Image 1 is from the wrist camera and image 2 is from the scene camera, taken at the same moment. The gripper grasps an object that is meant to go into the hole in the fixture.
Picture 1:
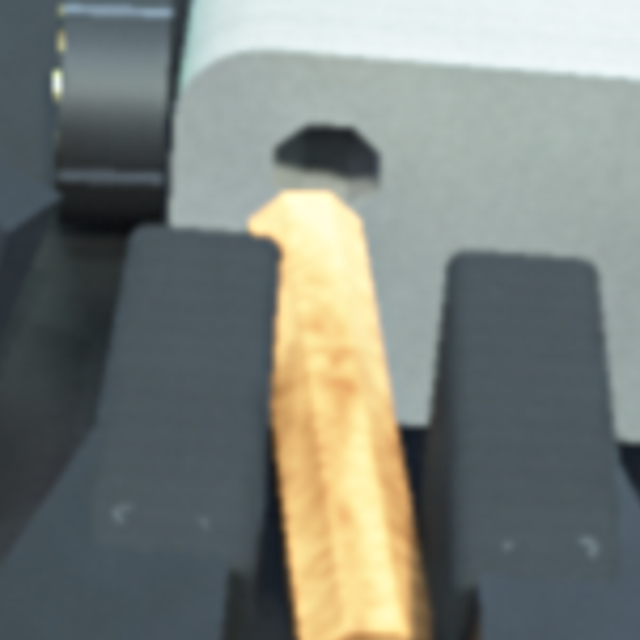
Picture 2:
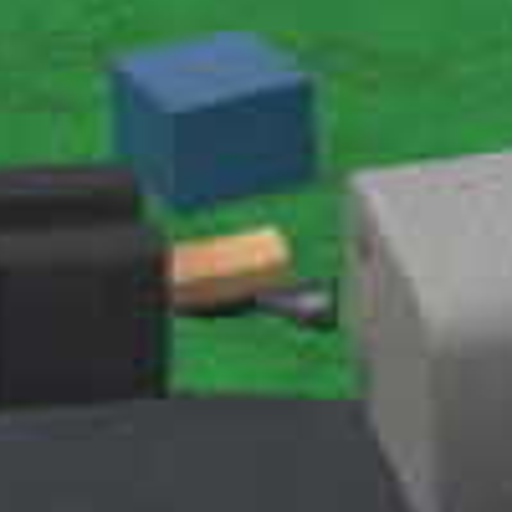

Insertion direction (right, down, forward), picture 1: [0.02, -0.56, 0.83]
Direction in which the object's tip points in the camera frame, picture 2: [0.93, -0.17, 0.33]
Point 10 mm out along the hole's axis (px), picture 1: (321, 249)
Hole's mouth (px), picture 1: (326, 169)

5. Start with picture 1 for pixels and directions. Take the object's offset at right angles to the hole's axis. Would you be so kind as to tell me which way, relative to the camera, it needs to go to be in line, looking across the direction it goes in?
Away from the camera
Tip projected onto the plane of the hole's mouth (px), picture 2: (361, 247)
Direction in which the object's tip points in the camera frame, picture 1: [-0.11, -0.57, 0.82]
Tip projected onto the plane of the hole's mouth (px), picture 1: (309, 150)

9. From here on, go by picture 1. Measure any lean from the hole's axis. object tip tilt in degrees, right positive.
-7.6

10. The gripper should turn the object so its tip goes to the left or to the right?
So the tip goes to the right.
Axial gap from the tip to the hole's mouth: 11 mm
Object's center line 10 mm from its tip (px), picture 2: (207, 273)
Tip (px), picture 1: (302, 236)
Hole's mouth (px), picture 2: (364, 262)

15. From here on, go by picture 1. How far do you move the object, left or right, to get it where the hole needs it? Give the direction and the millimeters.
1 mm right
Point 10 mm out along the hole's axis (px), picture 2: (288, 273)
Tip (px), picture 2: (280, 258)
